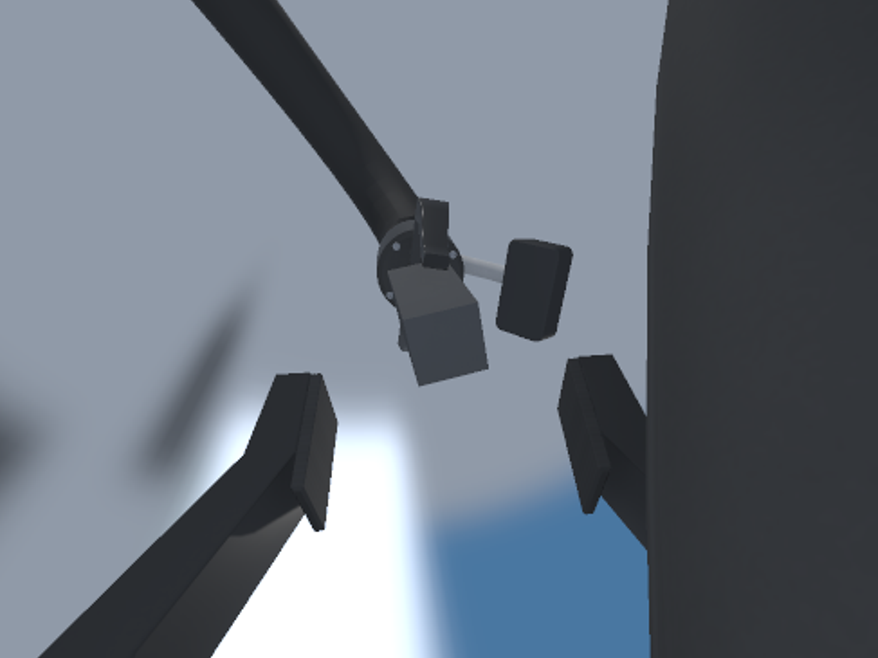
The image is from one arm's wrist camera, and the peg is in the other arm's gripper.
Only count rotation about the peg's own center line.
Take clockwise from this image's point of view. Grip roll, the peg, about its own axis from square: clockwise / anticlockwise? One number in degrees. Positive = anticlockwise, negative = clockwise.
20
